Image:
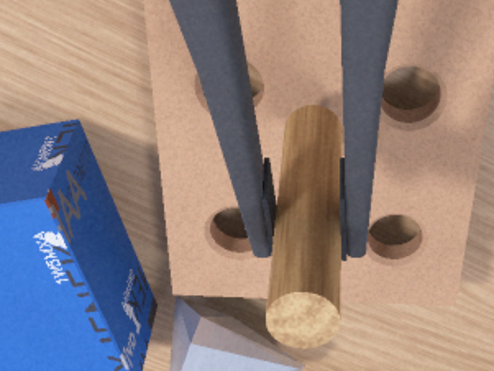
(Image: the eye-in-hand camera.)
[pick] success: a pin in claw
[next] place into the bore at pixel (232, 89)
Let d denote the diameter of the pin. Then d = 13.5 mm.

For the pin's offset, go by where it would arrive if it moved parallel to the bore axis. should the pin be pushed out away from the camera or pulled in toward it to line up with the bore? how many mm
pulled in toward the camera, 1.9 mm
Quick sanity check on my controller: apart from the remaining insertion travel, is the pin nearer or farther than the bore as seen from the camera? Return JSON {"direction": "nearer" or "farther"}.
{"direction": "farther"}
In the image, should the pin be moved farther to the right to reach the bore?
No
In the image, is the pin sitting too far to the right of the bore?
Yes
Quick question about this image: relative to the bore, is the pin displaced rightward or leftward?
It's displaced rightward.
